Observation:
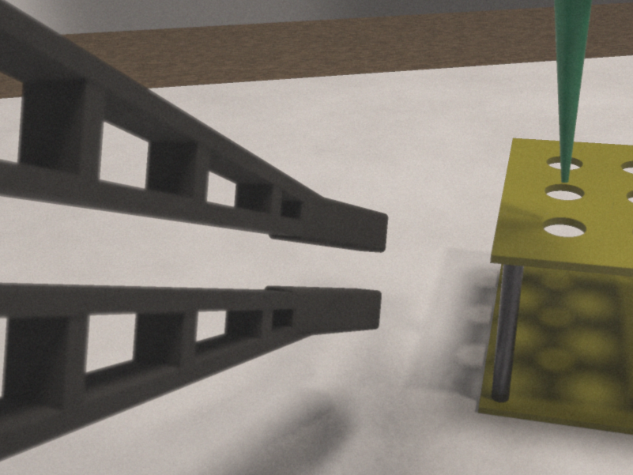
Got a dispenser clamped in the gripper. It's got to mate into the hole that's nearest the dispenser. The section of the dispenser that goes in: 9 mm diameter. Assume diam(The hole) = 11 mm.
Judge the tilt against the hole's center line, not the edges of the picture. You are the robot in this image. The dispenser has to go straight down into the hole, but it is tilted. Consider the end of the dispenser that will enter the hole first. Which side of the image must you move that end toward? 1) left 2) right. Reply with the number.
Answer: 1
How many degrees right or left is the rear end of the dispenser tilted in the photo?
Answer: 5° left.
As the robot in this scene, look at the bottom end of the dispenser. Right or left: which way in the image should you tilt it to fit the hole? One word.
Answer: left
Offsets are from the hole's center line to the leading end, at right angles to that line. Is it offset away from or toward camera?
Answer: Away
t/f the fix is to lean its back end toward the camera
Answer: true
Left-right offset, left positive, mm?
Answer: 1.4 mm
